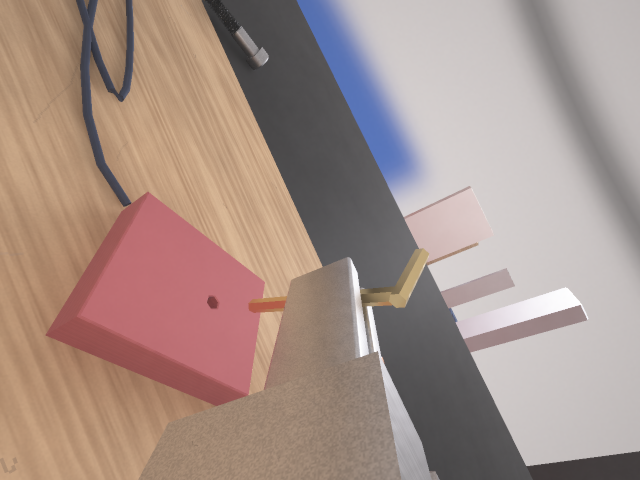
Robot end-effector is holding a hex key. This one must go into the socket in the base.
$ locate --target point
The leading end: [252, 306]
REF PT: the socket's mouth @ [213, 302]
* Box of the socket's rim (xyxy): [207, 296, 218, 308]
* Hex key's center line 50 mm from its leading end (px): [374, 297]
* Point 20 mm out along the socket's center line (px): [250, 284]
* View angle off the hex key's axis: 40°
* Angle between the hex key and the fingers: 61°
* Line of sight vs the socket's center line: 47°
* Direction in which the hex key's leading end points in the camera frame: [-0.78, 0.15, 0.61]
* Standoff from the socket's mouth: 2.01 cm
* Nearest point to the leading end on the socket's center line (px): [251, 284]
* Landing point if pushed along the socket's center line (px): [213, 323]

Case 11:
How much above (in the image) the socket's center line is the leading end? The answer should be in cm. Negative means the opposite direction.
-0.75

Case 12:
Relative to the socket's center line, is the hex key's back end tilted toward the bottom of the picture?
Yes

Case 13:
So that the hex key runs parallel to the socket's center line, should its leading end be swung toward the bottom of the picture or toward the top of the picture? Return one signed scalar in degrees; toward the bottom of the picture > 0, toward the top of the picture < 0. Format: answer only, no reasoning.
+12

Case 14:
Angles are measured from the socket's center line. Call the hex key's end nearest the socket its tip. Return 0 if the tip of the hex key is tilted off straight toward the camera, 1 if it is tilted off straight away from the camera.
1

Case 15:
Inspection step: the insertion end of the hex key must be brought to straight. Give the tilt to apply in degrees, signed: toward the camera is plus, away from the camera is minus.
14°

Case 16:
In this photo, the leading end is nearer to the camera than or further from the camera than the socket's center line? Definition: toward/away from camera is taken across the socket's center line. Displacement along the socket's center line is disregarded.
Nearer
